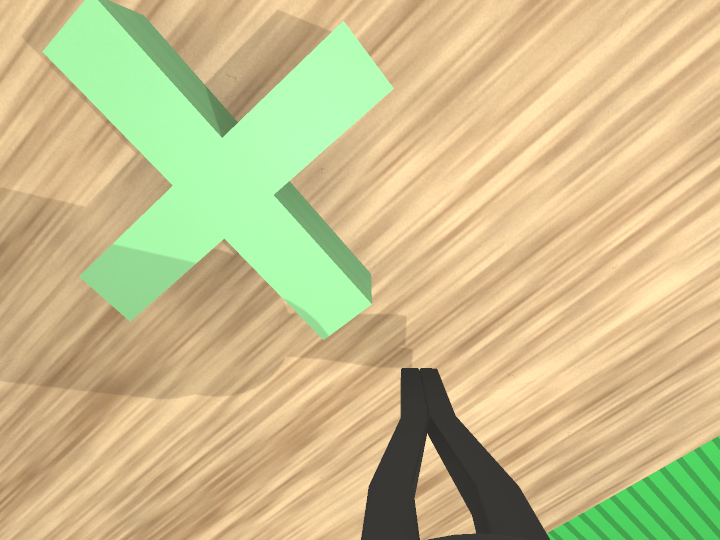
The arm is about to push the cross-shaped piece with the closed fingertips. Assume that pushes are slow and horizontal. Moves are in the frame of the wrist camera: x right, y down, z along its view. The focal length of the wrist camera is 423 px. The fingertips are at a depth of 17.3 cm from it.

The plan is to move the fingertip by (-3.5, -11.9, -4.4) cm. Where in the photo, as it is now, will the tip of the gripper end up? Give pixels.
(322, 23)

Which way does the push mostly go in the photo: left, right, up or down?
up

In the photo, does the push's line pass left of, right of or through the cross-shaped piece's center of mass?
Right of it

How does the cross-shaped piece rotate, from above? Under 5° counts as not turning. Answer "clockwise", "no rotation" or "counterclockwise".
counterclockwise

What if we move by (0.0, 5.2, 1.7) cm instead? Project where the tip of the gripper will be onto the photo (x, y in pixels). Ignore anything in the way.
(413, 484)
